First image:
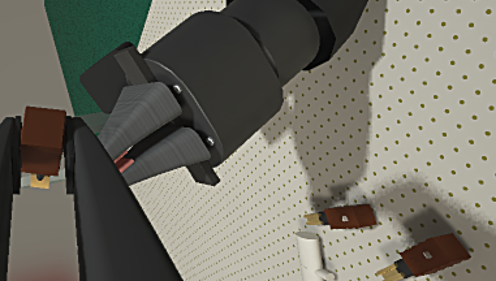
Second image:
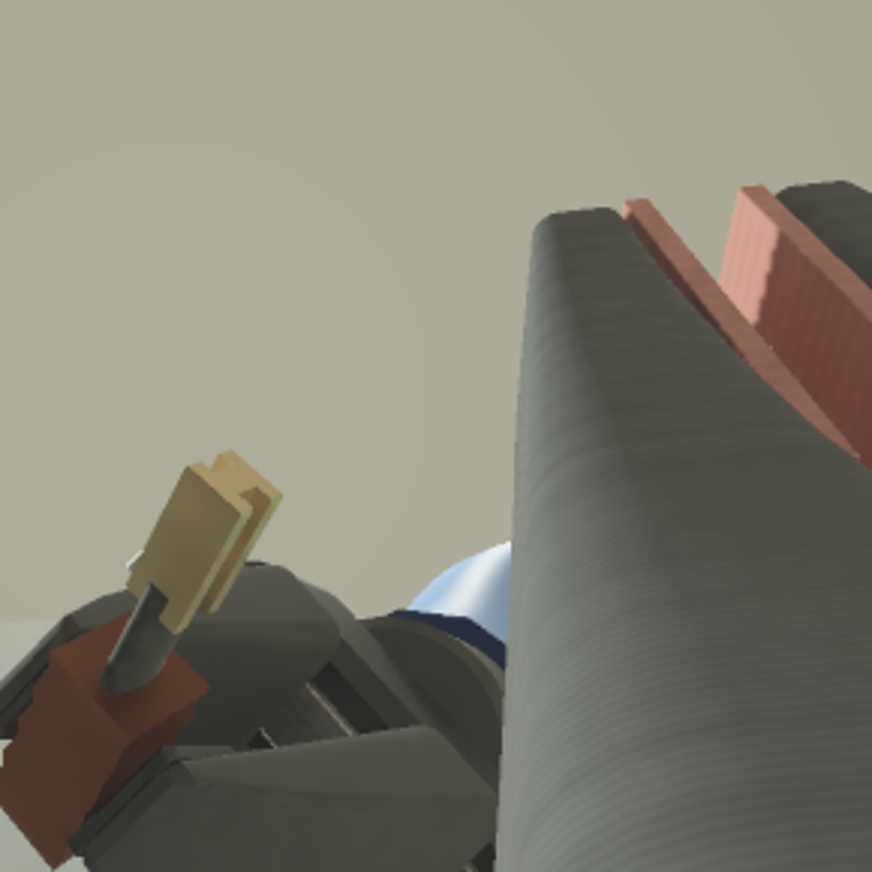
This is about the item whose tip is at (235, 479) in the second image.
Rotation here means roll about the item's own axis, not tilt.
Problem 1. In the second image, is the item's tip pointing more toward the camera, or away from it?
toward
